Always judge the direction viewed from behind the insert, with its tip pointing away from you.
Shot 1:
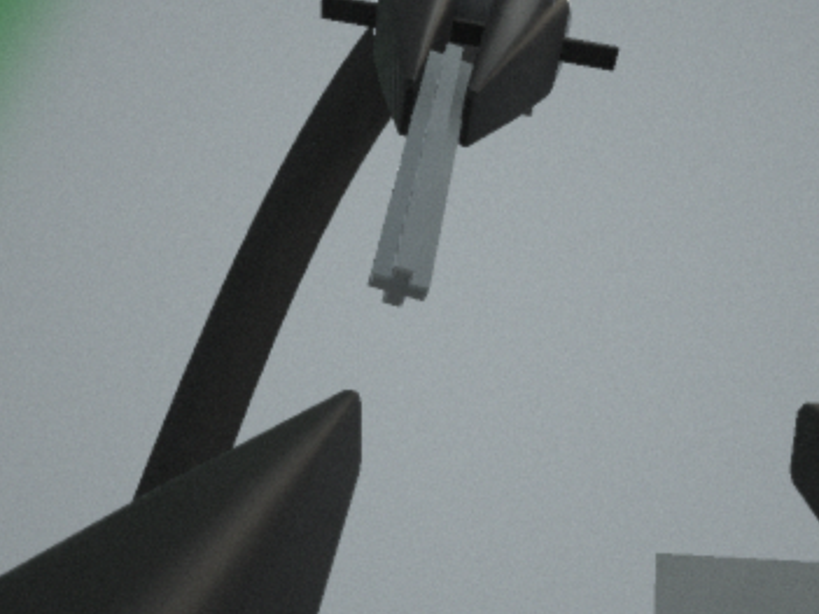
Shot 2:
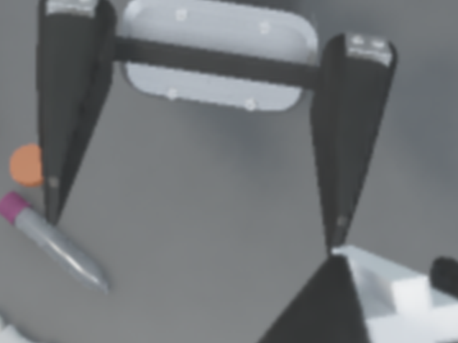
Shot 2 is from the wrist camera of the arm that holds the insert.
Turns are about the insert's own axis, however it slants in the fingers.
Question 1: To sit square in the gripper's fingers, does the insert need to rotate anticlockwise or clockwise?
clockwise
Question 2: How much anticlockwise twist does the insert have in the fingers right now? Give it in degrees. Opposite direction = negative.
11
